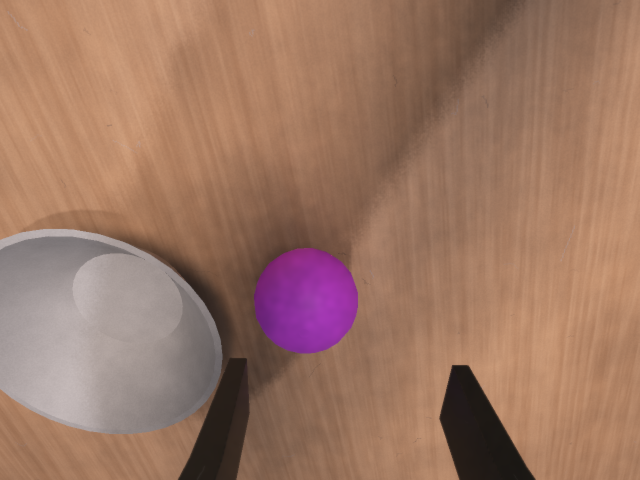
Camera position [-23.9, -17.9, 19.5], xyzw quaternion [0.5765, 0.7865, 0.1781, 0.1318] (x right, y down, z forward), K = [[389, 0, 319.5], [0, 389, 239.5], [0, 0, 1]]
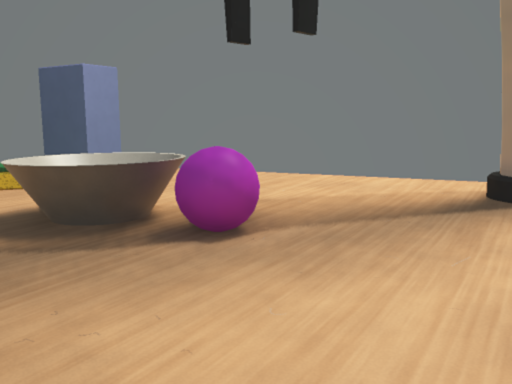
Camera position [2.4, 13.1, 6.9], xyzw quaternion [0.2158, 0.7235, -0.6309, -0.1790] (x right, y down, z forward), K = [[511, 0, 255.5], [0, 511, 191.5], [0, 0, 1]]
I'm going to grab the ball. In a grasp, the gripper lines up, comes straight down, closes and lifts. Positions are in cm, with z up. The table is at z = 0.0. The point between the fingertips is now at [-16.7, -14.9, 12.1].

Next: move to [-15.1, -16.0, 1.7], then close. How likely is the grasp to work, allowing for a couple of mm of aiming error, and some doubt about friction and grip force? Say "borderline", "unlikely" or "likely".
borderline
